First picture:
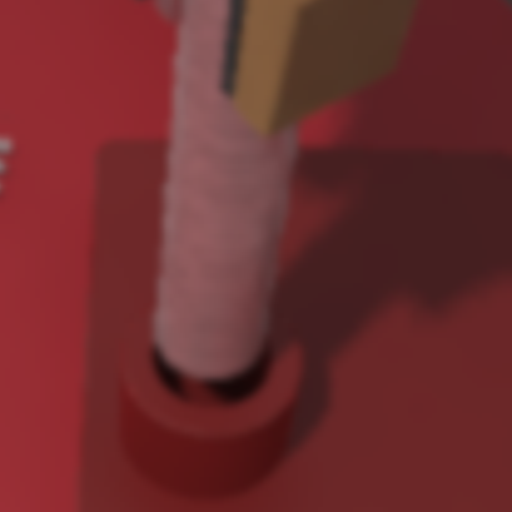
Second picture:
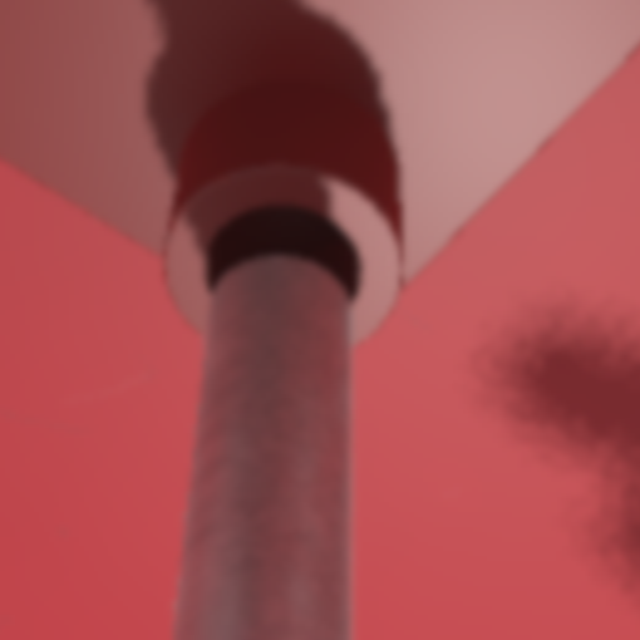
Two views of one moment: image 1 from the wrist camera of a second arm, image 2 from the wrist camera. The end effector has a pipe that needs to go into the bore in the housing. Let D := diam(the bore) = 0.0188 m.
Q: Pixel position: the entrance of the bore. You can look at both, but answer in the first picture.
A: [212, 357]
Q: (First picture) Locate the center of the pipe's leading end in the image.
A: [209, 333]
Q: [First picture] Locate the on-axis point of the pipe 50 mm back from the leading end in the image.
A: [236, 115]
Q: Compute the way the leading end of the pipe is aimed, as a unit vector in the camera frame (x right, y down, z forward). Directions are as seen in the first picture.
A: [0.01, 0.50, 0.86]
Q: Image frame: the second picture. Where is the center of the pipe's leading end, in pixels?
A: [280, 315]
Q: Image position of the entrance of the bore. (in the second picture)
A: [283, 271]
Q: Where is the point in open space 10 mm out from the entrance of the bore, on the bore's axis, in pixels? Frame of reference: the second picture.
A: [279, 322]
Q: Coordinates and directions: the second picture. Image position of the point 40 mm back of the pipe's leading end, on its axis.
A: [266, 563]
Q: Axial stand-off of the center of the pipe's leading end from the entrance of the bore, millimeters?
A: 7 mm
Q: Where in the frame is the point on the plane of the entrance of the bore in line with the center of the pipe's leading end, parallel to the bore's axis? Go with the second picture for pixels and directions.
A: [282, 278]
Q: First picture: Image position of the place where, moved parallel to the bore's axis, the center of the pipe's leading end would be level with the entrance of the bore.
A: [206, 359]
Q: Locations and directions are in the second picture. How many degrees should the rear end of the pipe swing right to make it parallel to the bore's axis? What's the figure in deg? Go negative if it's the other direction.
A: -1
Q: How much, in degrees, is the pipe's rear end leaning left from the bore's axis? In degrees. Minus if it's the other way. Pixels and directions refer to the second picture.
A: -1
